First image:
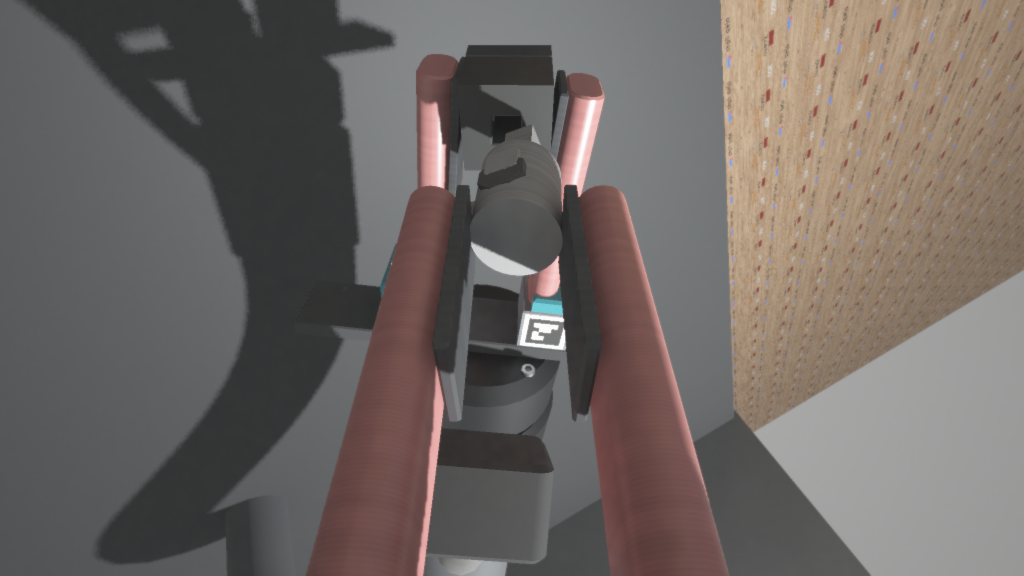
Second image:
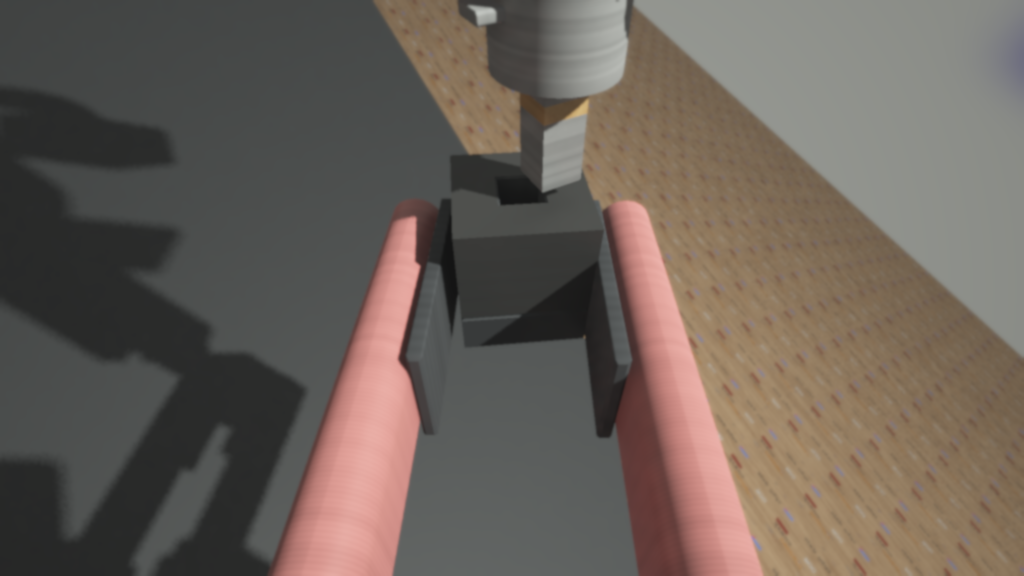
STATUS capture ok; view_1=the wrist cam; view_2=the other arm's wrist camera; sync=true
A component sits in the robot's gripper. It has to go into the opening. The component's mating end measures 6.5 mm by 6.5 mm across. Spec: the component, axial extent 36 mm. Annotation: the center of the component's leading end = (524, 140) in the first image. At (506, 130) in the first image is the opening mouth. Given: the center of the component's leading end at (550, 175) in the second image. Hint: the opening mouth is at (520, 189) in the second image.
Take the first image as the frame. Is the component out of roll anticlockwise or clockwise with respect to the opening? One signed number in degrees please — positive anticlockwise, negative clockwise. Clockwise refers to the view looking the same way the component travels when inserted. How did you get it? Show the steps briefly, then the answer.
Across its tip, its midline runs from (511, 144) to (537, 135)
Matched to the opening, that would run from (510, 140) to (538, 140)
So it's rolled about 22° anticlockwise
Answer: +22
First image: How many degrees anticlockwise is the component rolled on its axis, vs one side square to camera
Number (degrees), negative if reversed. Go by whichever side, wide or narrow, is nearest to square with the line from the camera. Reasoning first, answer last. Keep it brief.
Across its tip, its midline runs from (511, 144) to (537, 135)
Square to the camera, that would run from (510, 139) to (538, 141)
So it's rolled about 26° anticlockwise
Answer: +26
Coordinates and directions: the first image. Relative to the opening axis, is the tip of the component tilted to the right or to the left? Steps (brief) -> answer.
Tip at (524, 140)
30 mm back along its center line: (517, 218)
If it were straight, that would be at (521, 218)
The difference has a component of 4.4 px to the left
At about 5.34 px/mm, that's 4.4 / 5.34 = 0.8 mm
Its tail end leans asin(0.8 / 30) = 2° that way, so its tip points to the right
Answer: Right
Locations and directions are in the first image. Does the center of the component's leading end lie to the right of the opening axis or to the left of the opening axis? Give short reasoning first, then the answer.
Tip at (524, 140), opening at (506, 130)
Gap along the axis ≈ 2.8 mm
Pushed straight in, it lands at (524, 134)
Its miss has a component of 18.4 px to the right
Scale that way ≈ 4.26 px/mm
Offset = 18.4 / 4.26 = 4.3 mm
Answer: Right
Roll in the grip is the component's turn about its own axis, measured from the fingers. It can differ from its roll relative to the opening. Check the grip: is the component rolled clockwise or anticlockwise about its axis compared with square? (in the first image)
Anticlockwise
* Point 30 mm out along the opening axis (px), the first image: (499, 205)
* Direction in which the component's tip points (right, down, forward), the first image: [0.06, -0.70, 0.71]
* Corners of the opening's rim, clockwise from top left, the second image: (496, 177), (539, 175), (545, 201), (500, 204)
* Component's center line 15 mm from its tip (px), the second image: (554, 74)
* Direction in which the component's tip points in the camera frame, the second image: [0.02, 0.68, 0.73]
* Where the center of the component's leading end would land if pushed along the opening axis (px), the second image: (548, 191)
